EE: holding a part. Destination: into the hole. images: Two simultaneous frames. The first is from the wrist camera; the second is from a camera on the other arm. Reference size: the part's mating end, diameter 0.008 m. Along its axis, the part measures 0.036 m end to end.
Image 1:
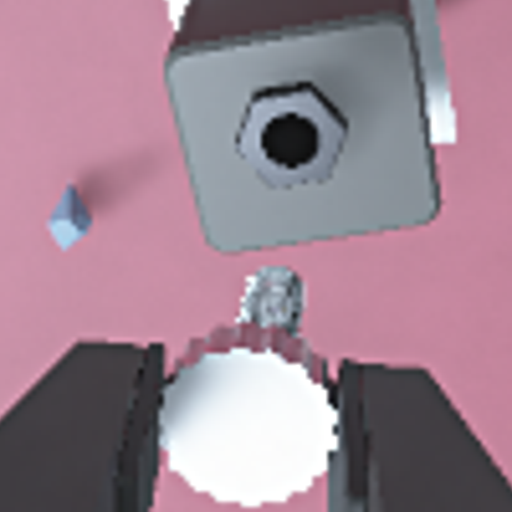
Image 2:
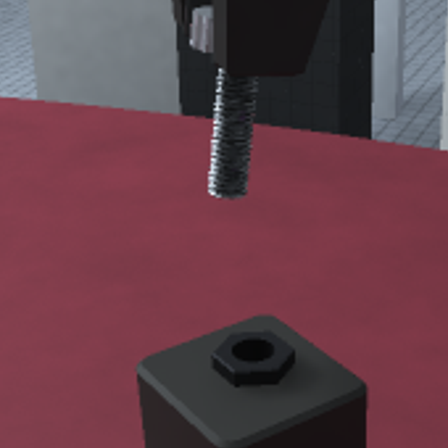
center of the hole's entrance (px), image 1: [291, 141]
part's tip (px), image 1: [276, 291]
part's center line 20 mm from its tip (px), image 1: [261, 360]
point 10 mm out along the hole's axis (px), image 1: [288, 169]
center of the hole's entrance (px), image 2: [253, 350]
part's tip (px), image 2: [227, 193]
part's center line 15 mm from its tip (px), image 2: [233, 120]
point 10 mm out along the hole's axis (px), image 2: [251, 310]
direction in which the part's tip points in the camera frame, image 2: [-0.12, 0.87, 0.48]
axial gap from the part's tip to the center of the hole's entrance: 37.7 mm
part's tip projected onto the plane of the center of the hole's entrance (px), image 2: [234, 353]
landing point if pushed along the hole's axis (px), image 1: [287, 164]
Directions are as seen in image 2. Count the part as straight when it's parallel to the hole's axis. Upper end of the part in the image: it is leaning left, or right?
right
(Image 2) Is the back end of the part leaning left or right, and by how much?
Right, 7°
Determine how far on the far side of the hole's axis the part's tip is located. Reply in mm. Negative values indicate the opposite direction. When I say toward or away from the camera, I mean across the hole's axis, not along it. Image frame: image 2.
-1.0
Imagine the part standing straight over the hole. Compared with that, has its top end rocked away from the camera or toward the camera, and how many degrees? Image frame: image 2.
Away from the camera, 5 degrees.
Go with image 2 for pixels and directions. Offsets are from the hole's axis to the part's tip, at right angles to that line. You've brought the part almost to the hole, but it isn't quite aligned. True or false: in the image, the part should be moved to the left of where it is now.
False
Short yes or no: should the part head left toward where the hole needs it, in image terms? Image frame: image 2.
No
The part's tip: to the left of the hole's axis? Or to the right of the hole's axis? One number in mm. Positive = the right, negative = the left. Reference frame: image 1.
-0.2
